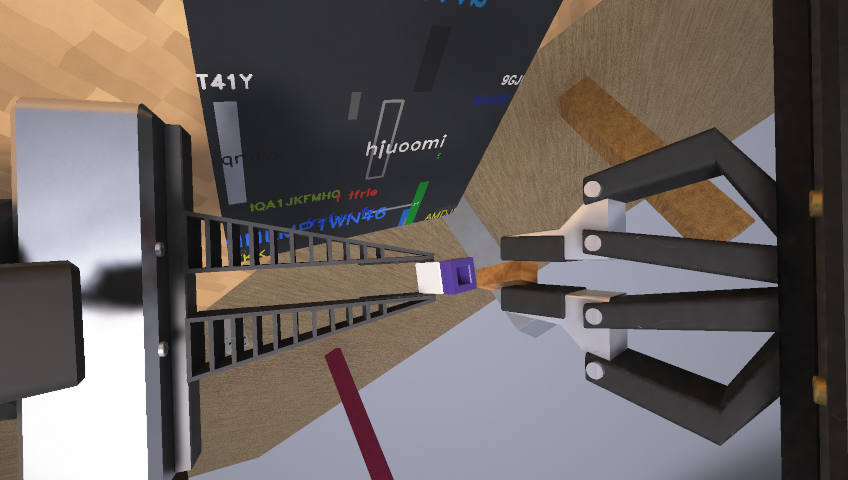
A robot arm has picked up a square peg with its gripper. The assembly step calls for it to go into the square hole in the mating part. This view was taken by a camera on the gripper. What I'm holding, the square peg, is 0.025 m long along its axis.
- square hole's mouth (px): [464, 275]
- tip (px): [484, 279]
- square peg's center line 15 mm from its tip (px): [509, 274]
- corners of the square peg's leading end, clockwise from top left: [478, 269], [492, 272], [491, 290], [476, 287]
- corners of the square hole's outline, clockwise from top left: [456, 267], [468, 265], [471, 282], [459, 285]
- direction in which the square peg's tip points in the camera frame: [-0.45, 0.21, 0.87]
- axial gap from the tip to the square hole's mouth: 12.1 mm
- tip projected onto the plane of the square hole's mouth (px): [462, 279]
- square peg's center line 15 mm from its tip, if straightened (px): [516, 279]
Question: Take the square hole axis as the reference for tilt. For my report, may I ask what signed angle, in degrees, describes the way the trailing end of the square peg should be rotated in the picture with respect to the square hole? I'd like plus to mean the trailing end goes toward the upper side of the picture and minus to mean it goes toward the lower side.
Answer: -7°
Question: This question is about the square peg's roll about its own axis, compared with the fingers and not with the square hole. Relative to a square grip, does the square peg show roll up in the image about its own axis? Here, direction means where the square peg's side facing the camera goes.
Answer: yes
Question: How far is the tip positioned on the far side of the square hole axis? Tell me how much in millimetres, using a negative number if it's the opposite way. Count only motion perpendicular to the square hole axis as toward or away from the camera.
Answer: -0.9
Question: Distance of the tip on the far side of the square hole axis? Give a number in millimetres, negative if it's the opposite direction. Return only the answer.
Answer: -0.9
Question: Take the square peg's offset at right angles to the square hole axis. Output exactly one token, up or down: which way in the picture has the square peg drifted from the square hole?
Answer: down
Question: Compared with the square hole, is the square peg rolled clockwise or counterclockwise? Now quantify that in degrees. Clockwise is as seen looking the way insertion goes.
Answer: clockwise, 22 degrees
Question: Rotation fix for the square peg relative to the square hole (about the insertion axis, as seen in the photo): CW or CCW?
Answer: CCW
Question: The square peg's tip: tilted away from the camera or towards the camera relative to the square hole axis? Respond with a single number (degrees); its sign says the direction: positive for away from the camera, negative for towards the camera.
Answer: 13
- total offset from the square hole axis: 2.2 mm
